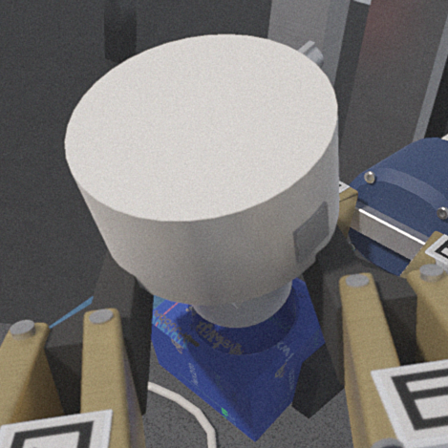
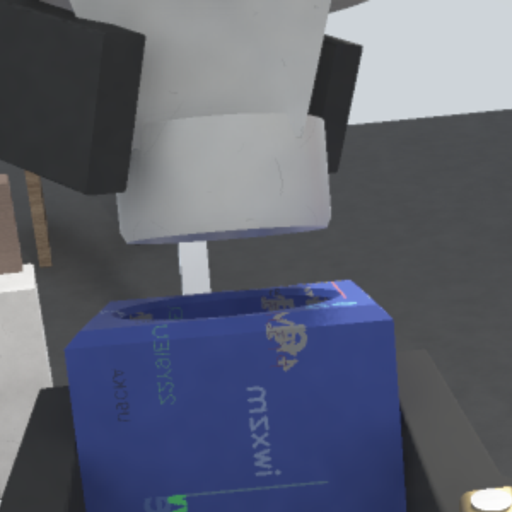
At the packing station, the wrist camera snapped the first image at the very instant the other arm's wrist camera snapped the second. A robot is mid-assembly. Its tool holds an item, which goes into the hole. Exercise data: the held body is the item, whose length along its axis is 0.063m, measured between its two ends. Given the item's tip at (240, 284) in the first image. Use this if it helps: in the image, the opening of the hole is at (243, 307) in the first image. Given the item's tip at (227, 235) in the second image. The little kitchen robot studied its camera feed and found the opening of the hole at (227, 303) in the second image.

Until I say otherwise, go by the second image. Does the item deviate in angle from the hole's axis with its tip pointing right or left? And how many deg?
0°
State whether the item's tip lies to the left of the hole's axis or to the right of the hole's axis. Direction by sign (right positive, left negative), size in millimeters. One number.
1.0
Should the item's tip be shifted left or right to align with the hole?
left
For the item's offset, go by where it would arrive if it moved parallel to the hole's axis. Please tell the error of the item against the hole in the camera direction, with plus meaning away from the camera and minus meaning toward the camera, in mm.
-0.7 mm
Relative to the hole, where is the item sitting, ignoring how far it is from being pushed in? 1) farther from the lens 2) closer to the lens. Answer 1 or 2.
2
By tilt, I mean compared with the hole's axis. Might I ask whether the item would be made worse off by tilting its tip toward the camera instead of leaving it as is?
Yes
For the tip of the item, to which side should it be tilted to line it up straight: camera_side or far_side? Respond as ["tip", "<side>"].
["tip", "far_side"]
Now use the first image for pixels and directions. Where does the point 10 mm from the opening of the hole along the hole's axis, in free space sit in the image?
(241, 287)
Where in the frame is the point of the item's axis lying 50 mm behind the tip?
(210, 160)
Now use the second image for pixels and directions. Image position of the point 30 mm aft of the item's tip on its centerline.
(207, 18)
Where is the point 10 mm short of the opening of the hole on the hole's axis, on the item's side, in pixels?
(220, 233)
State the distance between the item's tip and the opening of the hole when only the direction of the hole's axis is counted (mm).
9.7 mm
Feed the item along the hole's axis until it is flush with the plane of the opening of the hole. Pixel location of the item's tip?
(233, 302)
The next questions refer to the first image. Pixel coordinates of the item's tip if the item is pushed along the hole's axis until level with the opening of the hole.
(242, 304)
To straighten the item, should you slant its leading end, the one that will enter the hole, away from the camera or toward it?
toward
